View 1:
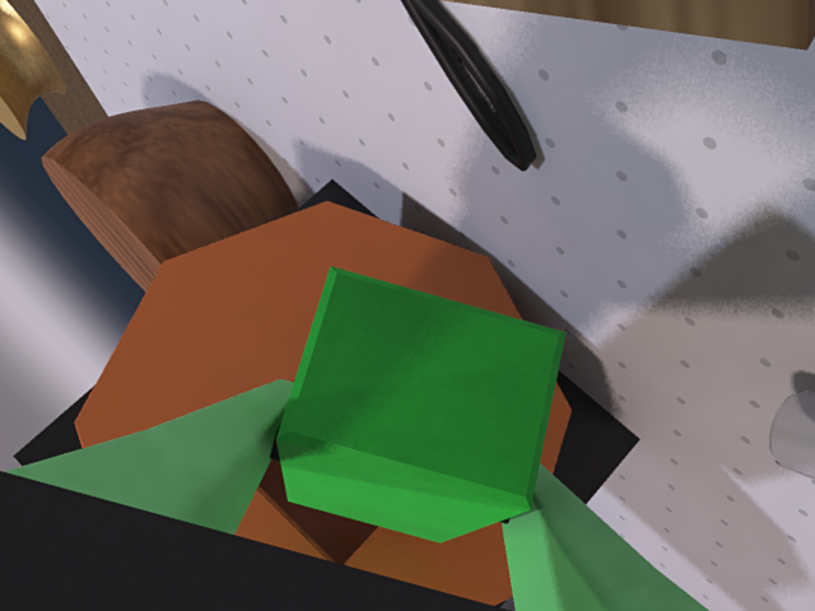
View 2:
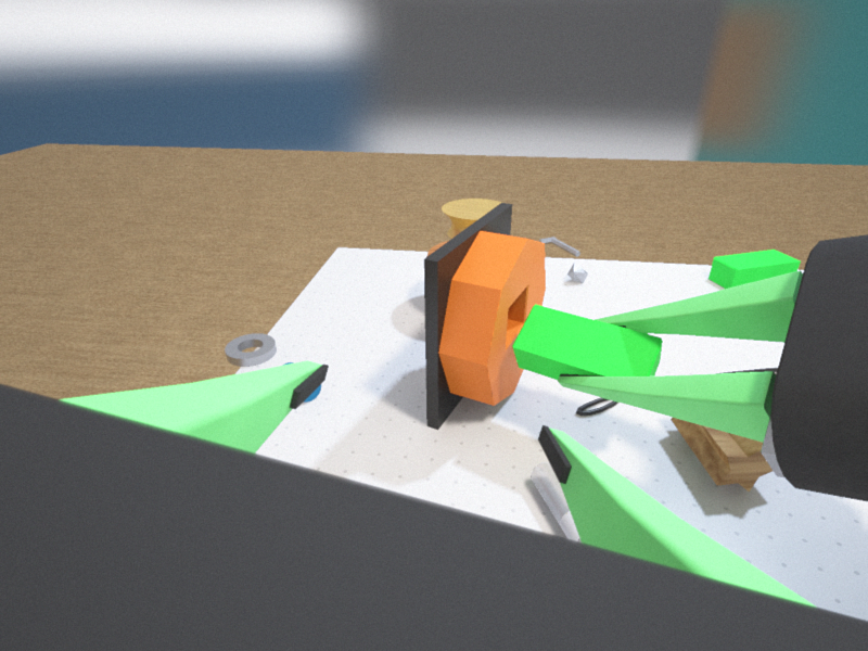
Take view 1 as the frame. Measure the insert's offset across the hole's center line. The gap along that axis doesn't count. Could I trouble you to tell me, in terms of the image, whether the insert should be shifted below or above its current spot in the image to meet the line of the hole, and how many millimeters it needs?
Above, 2.9 mm

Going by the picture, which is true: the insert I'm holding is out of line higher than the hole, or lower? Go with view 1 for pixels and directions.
lower

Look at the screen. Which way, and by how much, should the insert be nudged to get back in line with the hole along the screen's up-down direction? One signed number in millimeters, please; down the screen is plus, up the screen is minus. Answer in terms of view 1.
-2.9 mm

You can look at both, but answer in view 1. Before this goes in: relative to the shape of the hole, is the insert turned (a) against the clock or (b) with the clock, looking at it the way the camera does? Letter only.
a

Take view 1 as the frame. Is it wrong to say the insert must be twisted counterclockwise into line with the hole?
Yes

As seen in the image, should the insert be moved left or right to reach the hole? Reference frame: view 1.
Left

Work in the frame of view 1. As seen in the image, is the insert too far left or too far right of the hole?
Too far right

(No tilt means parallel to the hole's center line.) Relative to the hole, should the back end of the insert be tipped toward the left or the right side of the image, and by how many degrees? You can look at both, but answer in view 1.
Toward the left side, 4 degrees

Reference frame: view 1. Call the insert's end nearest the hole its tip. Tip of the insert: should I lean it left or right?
Right.

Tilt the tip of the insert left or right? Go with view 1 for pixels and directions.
Right

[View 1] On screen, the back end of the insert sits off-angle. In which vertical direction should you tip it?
Up

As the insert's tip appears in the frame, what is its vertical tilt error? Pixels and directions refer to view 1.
Tip tilted up

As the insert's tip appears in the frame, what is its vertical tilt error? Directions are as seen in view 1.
Tip tilted up
